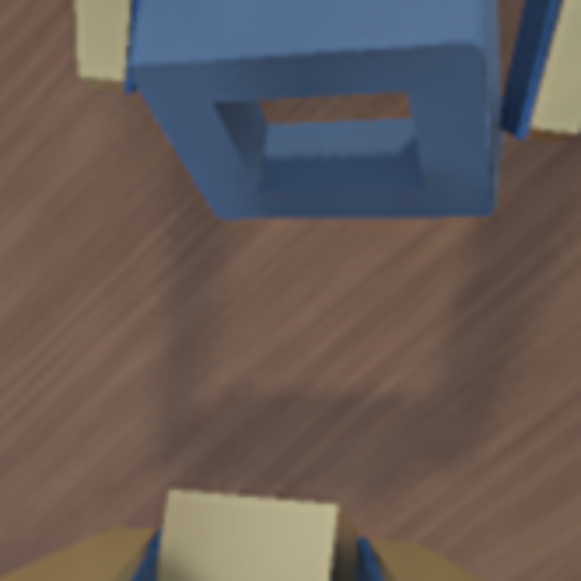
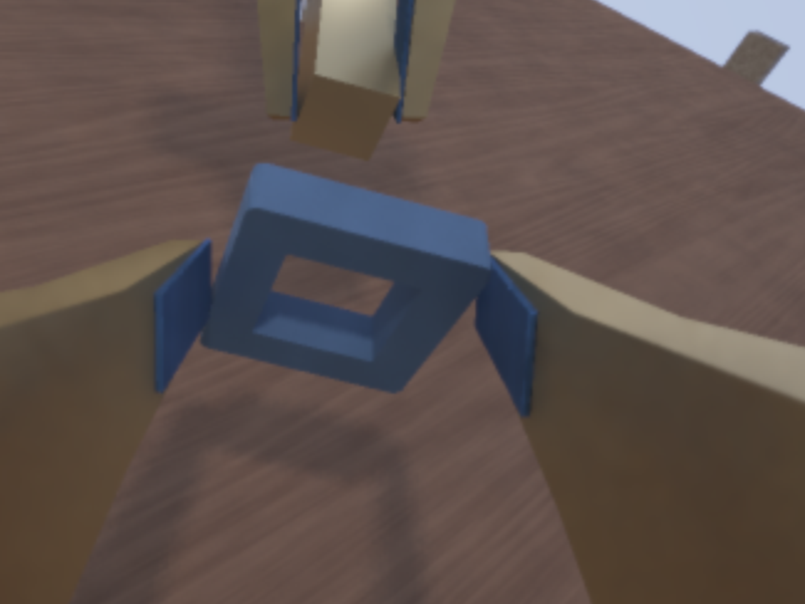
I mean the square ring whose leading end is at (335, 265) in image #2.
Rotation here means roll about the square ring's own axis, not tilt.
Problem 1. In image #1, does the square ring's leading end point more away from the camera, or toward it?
toward

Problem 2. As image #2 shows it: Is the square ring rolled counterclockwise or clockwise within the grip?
clockwise

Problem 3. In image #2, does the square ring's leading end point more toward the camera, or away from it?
away
